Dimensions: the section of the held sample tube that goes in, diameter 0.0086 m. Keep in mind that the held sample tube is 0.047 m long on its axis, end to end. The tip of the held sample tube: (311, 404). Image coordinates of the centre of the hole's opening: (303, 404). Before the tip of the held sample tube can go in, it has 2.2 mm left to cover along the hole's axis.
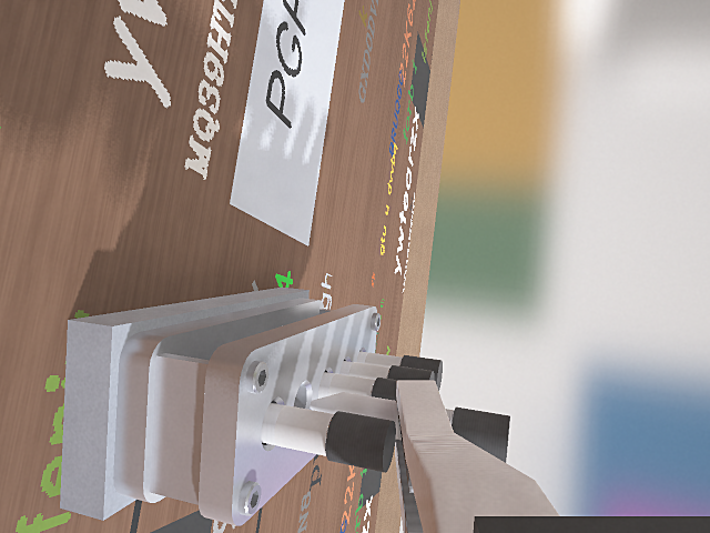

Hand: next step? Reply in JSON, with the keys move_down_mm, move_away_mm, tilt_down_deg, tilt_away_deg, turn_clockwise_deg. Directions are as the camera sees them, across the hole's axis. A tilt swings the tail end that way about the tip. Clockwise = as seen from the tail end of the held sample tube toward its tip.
{"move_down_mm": 0.2, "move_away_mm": -0.4, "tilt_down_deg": 0, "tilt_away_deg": 0, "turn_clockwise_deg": 0}
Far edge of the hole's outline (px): (309, 405)
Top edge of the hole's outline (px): (306, 384)
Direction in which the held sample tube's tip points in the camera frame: [-0.95, -0.08, 0.31]
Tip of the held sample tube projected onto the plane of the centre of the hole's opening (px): (303, 403)
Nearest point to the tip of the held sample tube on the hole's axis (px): (311, 405)
